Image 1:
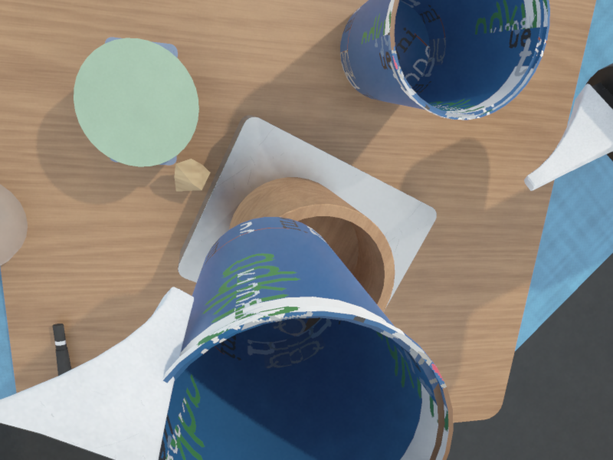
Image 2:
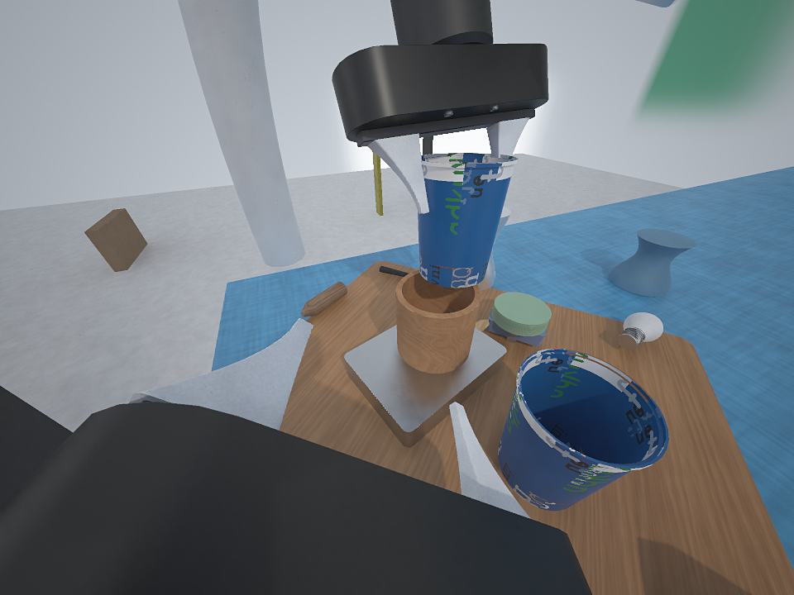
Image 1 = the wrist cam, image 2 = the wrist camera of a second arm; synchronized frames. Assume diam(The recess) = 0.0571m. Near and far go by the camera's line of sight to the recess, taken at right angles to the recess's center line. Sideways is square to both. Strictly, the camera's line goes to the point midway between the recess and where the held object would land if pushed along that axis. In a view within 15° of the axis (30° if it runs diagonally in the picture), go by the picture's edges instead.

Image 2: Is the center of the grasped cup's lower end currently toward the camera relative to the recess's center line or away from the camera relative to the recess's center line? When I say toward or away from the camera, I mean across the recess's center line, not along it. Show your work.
Image 2: tip at (451, 271), recess at (437, 289)
Image 1: tip at (270, 282), recess at (319, 283)
Let g be the gap along the axis, d the offset away from image 2's camera, and s the offset to the right in image 2
s ≈ 9.4 mm
In image 2 it looks 16.1 mm out along the axis: 0.81 g + 0.58 d - 0.02 s = 16.1
In image 1 it looks -15.5 mm across the axis (right is positive): -0.95 d + 0.3 s = -15.5
Solving: g = 6.3 mm, d = 19.3 mm
=> away
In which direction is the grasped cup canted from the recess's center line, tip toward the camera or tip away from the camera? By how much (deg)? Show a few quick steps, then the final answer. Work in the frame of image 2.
If it were straight, the grasped cup would be seen about 59° from end-on
It's seen about 63° from end-on
Its back end leans 63 - 59 = 4° away from the camera, so its tip points toward the camera
=> toward, 4°
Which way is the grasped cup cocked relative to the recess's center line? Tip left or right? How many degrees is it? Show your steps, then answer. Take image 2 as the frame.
Tip at (451, 271)
50 mm back along its center line: (458, 209)
If it were straight, that would be at (459, 211)
The difference has a component of 0.8 px left
At about 1.42 px/mm, that's 0.8 / 1.42 = 0.6 mm
Its back end leans asin(0.6 / 50) = 1° that way, so its tip points right
=> right, 1°
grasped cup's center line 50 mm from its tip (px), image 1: (284, 359)
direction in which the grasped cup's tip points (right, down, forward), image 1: [-0.14, -0.32, 0.94]
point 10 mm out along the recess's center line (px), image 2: (438, 279)
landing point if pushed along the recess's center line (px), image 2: (451, 277)
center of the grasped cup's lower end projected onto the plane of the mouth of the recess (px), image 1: (268, 276)
